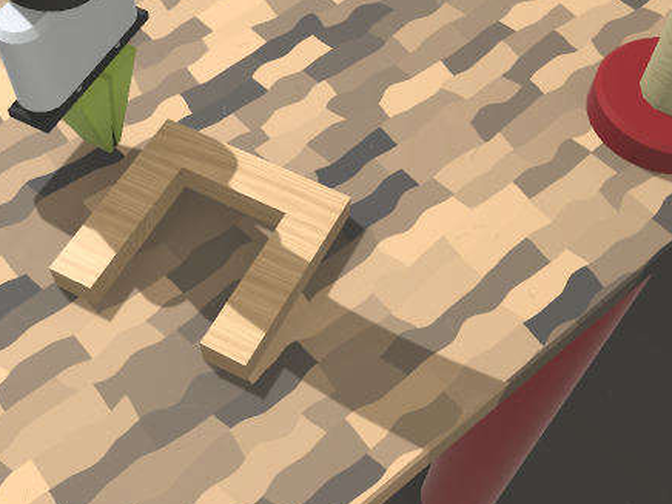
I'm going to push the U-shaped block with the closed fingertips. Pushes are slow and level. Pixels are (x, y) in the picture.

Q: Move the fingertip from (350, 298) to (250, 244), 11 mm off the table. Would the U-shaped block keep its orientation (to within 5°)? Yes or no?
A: Yes
